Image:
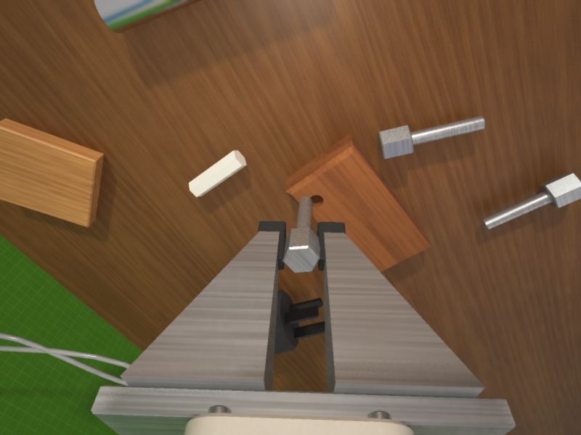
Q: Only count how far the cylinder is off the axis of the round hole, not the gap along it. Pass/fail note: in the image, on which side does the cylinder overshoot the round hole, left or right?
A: Left

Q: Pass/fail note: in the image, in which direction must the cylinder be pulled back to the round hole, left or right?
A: Right

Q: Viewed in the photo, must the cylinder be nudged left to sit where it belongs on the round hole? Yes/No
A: No

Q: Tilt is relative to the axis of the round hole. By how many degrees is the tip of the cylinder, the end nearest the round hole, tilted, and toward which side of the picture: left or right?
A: 2° to the right

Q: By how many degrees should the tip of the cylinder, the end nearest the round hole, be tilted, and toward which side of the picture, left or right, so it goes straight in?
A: 2° to the left

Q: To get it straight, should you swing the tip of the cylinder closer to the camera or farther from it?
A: closer
